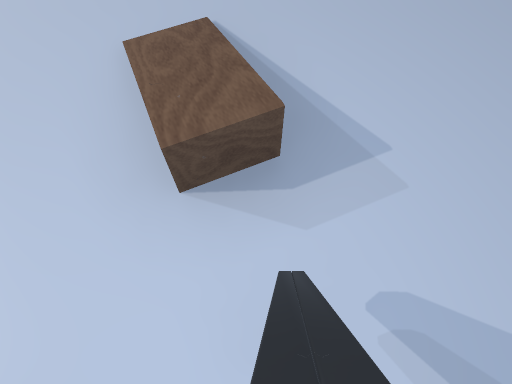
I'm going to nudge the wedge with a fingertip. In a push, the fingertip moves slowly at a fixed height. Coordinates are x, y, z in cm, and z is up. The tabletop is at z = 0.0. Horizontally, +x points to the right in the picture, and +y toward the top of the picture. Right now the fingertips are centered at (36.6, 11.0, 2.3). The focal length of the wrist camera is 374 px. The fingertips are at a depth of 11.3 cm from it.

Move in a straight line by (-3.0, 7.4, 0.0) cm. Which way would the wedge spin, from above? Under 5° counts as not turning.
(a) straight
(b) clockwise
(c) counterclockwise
a
